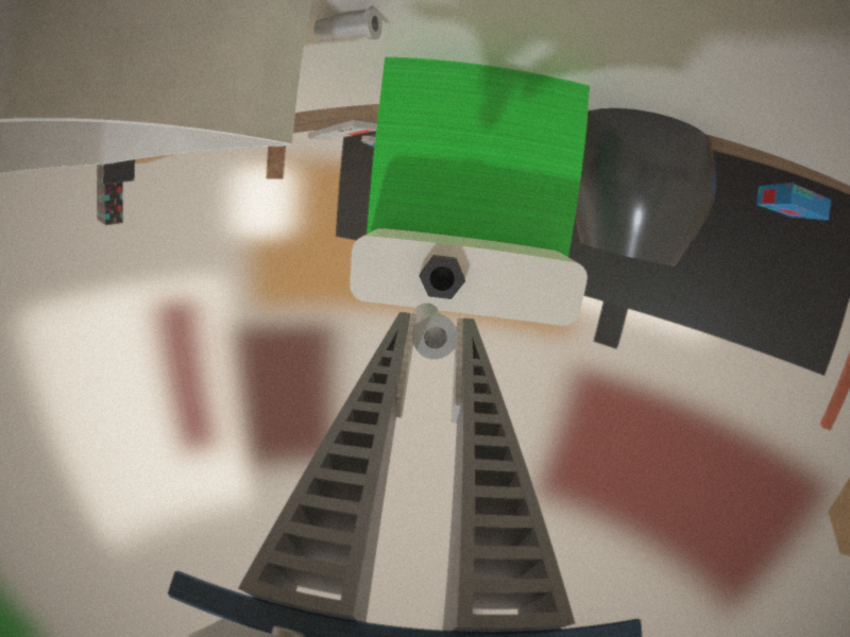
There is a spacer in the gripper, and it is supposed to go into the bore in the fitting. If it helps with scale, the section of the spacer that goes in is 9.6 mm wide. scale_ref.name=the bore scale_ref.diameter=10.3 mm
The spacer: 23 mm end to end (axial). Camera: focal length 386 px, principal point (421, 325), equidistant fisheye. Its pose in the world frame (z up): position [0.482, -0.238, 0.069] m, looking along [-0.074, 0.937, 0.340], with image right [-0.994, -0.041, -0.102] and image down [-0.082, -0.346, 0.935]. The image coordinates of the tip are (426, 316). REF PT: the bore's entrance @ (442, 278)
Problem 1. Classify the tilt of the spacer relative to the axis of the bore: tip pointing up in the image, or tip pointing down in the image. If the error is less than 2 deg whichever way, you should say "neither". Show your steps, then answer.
Tip at (426, 316)
20 mm back along its center line: (434, 334)
If it were straight, that would be at (422, 338)
The difference has a component of 3.9 px up in the image
At about 3.23 px/mm, that's 3.9 / 3.23 = 1.2 mm
Its back end leans asin(1.2 / 20) = 3° that way, so its tip points down in the image
=> Down

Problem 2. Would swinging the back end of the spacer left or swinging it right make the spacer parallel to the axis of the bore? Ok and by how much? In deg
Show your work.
Tip at (426, 316)
20 mm back along its center line: (434, 334)
If it were straight, that would be at (422, 338)
The difference has a component of 11.9 px right
At about 3.46 px/mm, that's 11.9 / 3.46 = 3.4 mm
Its back end leans asin(3.4 / 20) = 10° that way, so its tip points left
=> Left, 10 deg

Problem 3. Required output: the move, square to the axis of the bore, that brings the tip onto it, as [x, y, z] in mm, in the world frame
[-4.1, -0.5, -6.7]

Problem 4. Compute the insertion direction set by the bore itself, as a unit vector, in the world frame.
[-0.11, 0.99, 0.00]

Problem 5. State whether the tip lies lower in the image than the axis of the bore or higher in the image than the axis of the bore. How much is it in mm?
Lower, 6.2 mm

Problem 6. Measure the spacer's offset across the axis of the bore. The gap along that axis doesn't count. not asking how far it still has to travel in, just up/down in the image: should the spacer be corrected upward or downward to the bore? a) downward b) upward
b

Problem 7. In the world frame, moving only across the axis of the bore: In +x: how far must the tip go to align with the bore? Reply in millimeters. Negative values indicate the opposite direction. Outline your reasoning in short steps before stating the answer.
Move right ≈ 4.7 mm, along [-0.99, -0.11, -0.10]
Move down in the image ≈ -6.2 mm, along [-0.10, -0.01, 0.99]
x: 4.7 × -0.99 + -6.2 × -0.1 = -4.0 mm
=> -4.0
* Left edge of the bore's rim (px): (429, 278)
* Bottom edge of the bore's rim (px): (442, 290)
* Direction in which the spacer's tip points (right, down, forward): [-0.10, -0.28, 0.96]
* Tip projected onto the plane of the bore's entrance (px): (430, 293)
